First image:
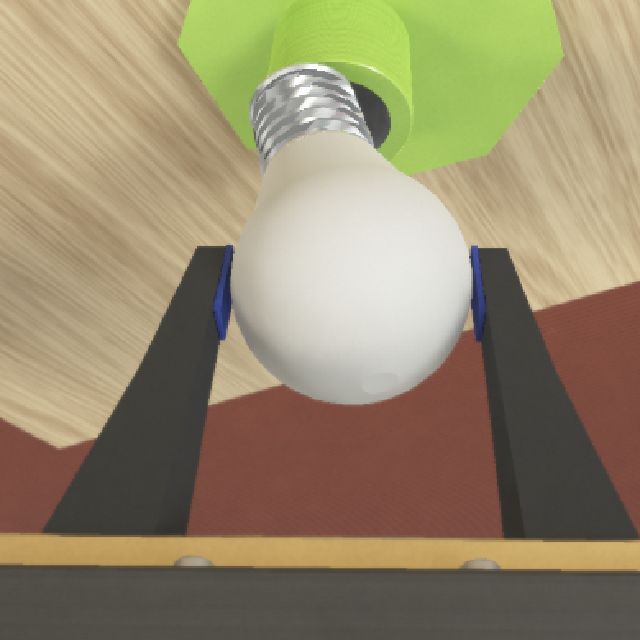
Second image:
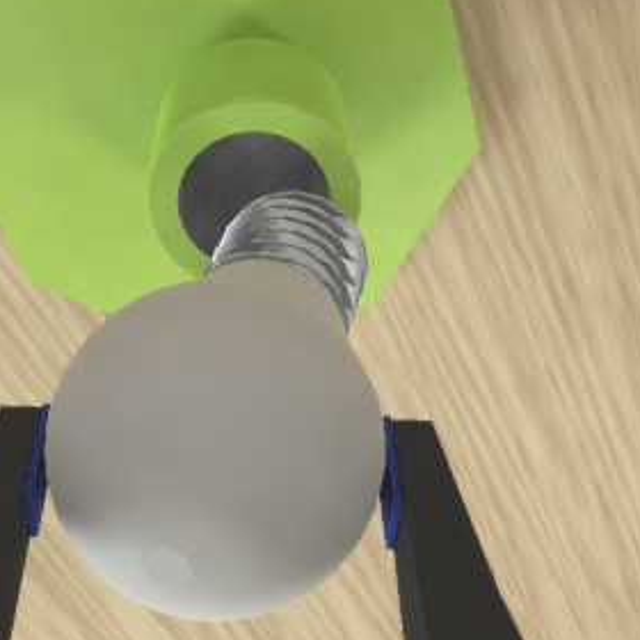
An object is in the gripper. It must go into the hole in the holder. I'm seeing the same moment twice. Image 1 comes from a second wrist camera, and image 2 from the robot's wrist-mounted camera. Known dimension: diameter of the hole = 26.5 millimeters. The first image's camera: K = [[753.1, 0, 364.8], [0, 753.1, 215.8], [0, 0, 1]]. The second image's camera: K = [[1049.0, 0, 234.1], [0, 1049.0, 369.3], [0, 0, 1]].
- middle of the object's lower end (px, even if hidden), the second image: (296, 254)
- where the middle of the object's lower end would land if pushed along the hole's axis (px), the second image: (296, 246)
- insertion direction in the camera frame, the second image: [0.01, -0.58, 0.81]
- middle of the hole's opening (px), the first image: (337, 123)
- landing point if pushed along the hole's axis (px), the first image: (303, 97)
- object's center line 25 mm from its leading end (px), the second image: (265, 330)
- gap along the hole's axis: 3.0 mm
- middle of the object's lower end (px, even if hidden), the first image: (302, 105)
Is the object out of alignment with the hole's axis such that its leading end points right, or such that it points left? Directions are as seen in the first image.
left
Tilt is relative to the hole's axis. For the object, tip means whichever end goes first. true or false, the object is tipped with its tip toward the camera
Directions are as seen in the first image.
false
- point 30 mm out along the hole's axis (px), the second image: (255, 293)
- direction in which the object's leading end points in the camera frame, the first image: [-0.23, -0.71, 0.67]
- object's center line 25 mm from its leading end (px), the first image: (322, 176)
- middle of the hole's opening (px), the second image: (253, 203)
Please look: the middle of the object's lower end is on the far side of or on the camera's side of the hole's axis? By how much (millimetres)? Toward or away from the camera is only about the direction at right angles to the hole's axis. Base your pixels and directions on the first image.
7.1 mm to the camera's side
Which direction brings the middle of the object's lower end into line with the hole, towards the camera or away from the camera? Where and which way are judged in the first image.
away
